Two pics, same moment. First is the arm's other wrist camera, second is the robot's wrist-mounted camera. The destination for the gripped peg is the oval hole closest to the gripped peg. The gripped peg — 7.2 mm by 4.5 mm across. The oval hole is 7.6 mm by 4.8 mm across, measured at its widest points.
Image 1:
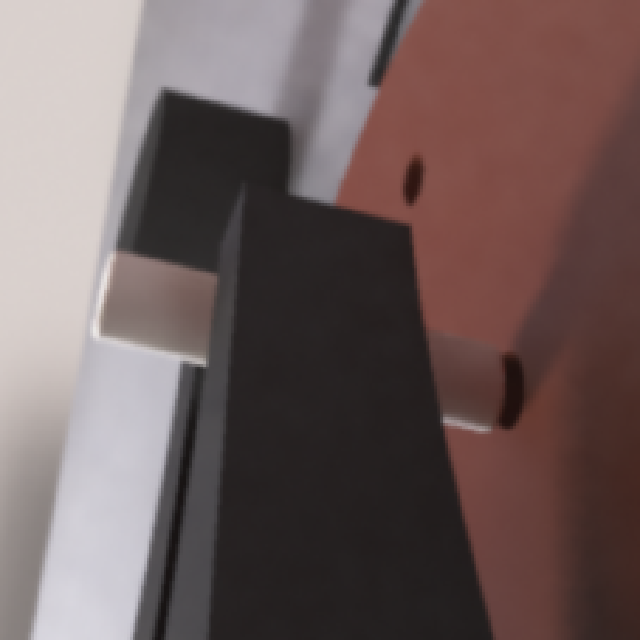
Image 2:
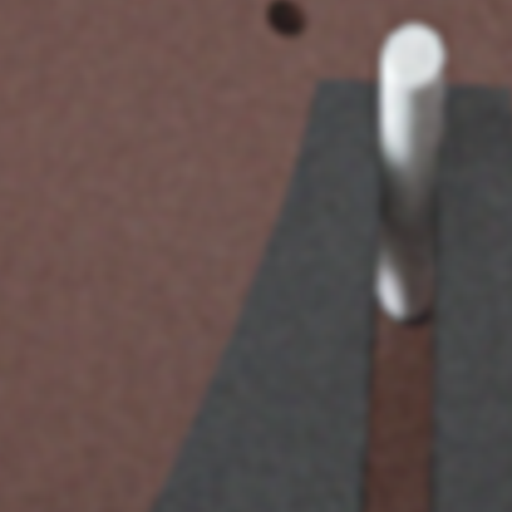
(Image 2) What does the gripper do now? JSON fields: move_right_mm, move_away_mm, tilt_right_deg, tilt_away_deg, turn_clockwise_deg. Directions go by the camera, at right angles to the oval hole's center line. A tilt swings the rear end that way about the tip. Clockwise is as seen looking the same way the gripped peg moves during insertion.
{"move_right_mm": 0.0, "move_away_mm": 0.2, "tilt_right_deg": 0, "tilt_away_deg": -1, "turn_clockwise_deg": -21}
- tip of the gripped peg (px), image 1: (493, 388)
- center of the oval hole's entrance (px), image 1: (507, 390)
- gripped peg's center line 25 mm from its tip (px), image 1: (141, 302)
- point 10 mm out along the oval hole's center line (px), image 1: (371, 357)
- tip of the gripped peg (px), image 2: (406, 288)
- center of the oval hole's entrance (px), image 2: (405, 294)
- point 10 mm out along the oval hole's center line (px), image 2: (408, 221)
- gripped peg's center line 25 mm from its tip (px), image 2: (413, 81)
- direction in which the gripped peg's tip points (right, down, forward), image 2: [-0.01, 0.74, 0.68]
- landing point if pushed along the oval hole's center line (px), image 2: (406, 296)
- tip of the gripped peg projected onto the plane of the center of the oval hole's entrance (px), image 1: (508, 391)
